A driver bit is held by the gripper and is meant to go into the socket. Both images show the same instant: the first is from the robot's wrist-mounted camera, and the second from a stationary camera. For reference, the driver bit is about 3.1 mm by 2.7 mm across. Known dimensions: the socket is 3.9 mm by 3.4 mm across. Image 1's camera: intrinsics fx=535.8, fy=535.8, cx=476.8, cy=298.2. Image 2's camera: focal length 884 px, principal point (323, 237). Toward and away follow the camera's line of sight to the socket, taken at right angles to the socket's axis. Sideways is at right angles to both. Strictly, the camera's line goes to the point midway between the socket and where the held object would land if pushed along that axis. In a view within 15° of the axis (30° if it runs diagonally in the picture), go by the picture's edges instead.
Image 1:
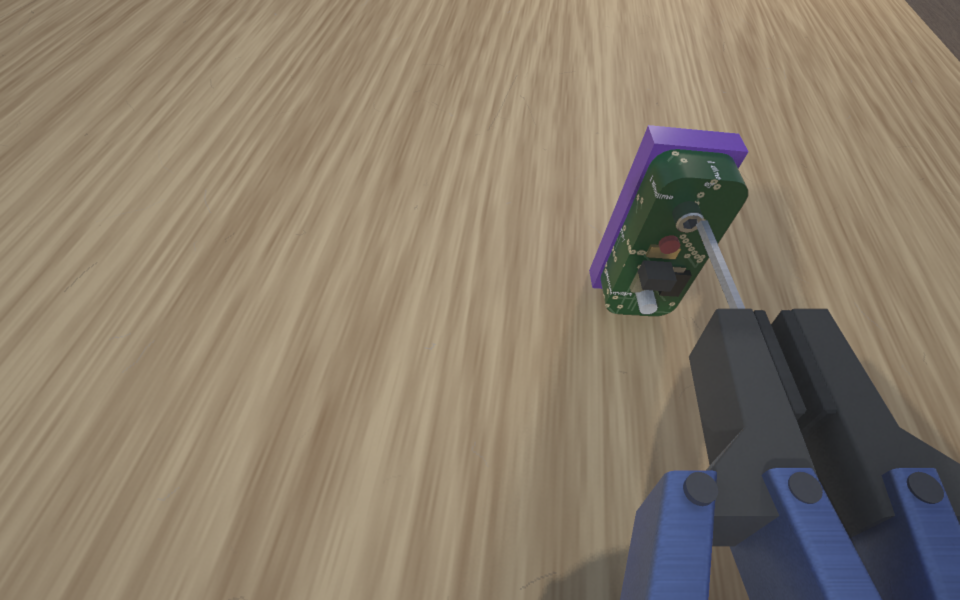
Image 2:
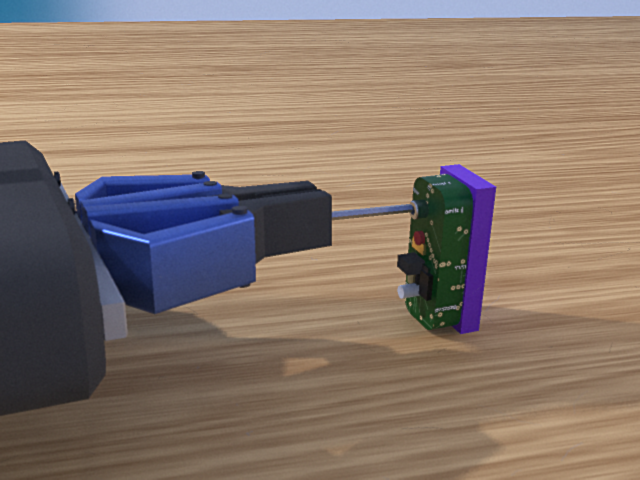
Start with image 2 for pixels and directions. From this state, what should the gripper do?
Turn the driver bit 6.1° clockwise, as seen from its rear end. Move the driver bit 1 mm toward the bottom of the picture and 2 mm further from the camera. Then guide it straight in.
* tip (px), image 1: (702, 224)
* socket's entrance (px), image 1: (690, 223)
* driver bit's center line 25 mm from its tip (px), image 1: (734, 301)
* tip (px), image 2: (411, 208)
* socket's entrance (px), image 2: (412, 210)
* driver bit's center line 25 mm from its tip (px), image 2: (346, 214)
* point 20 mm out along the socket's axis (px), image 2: (361, 216)
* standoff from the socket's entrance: 2 mm
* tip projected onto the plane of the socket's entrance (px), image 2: (415, 207)
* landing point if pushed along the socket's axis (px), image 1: (700, 219)
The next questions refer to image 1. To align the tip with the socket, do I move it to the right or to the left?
left
